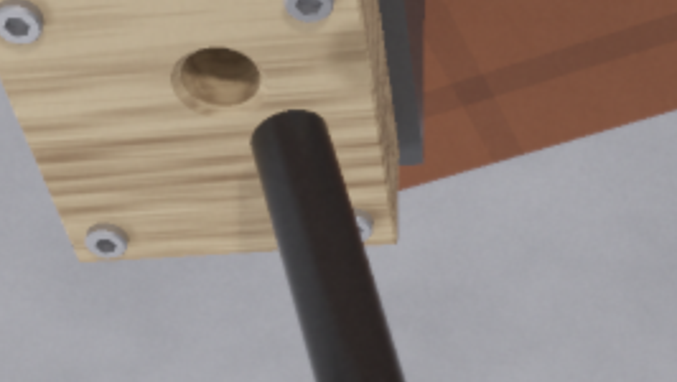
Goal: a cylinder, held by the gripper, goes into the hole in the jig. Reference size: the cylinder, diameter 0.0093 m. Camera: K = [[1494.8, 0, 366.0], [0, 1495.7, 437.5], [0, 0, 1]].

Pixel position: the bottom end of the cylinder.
[289, 137]

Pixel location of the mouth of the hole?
[220, 83]

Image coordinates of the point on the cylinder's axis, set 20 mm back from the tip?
[328, 274]

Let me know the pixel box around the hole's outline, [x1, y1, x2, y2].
[179, 53, 260, 112]

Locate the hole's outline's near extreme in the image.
[221, 53]

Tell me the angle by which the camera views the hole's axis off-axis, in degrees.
45

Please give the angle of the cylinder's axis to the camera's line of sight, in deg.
50

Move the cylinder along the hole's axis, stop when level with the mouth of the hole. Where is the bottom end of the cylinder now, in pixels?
[293, 82]

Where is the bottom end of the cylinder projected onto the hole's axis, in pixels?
[214, 138]

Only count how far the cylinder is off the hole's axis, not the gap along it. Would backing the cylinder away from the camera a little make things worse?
No

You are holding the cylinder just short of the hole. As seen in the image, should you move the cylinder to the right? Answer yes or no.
No

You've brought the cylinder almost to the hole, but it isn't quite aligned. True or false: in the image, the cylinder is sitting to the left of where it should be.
False

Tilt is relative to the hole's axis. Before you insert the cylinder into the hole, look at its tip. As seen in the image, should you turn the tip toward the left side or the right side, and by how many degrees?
The right side, 16 degrees
